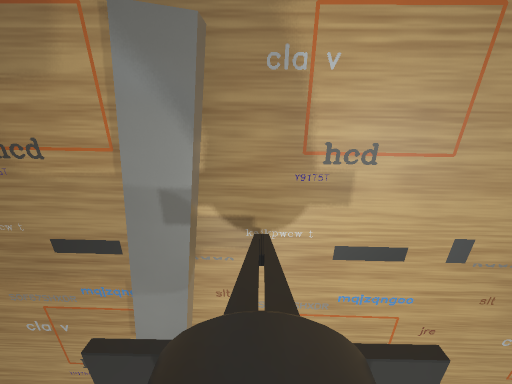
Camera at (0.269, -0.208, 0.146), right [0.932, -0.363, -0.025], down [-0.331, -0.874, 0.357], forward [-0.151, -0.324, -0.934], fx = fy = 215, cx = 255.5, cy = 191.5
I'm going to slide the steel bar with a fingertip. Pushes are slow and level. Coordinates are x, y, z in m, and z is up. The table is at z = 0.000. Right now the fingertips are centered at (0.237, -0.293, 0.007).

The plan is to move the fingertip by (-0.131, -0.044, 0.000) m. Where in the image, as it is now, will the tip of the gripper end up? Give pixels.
(143, 320)

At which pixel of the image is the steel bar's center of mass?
(163, 225)

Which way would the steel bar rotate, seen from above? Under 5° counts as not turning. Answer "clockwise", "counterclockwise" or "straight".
clockwise
